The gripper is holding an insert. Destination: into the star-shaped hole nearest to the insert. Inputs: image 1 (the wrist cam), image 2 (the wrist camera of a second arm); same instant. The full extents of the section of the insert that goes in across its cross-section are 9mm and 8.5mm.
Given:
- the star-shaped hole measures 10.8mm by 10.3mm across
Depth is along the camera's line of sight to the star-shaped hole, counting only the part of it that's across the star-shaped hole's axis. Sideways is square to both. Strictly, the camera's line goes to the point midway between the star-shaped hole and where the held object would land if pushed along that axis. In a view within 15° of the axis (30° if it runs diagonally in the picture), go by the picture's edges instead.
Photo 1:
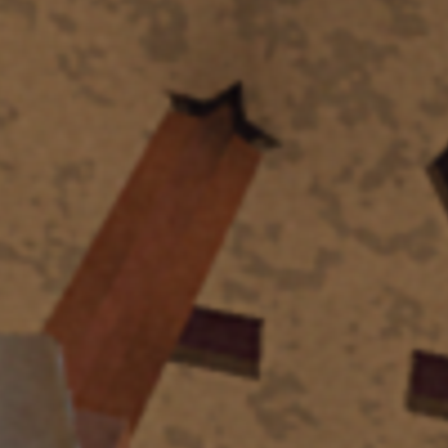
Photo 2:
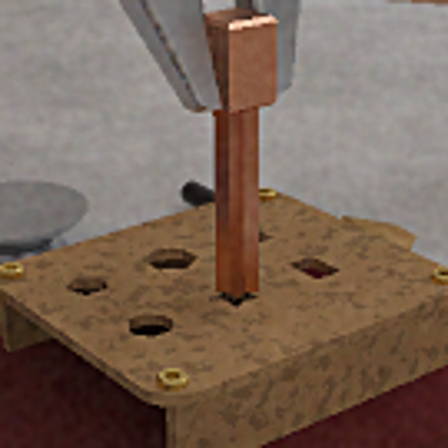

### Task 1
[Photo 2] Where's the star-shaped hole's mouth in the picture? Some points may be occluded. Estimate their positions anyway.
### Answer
(235, 295)
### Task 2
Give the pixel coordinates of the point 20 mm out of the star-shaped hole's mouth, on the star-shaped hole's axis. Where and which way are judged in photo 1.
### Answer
(147, 266)
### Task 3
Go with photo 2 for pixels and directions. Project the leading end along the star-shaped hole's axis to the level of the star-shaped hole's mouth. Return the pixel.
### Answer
(237, 295)
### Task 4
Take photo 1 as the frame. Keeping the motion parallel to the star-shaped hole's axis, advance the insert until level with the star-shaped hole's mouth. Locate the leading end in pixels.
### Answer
(214, 136)
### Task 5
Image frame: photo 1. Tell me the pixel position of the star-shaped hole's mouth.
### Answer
(216, 133)
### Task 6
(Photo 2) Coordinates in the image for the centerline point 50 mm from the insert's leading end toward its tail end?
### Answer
(234, 61)
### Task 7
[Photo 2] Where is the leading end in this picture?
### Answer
(237, 288)
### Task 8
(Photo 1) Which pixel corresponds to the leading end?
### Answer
(209, 145)
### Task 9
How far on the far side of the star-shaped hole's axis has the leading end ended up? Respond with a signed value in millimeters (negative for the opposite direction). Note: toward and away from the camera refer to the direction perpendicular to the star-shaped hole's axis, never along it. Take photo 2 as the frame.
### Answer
0.1
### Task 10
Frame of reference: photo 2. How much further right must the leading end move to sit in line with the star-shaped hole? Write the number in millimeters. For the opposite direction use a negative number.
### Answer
-0.4
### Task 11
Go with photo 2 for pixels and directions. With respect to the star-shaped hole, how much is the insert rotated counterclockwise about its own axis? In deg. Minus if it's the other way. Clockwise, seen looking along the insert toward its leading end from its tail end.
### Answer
0
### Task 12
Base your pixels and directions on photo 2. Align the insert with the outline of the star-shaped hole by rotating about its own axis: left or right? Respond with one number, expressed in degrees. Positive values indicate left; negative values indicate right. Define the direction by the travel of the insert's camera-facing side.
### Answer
0
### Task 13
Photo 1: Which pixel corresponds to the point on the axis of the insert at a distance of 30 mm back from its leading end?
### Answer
(98, 360)
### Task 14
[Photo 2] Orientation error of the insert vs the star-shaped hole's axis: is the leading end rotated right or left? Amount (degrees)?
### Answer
0°
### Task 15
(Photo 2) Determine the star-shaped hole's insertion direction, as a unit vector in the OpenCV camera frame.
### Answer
[0.02, 0.89, 0.46]
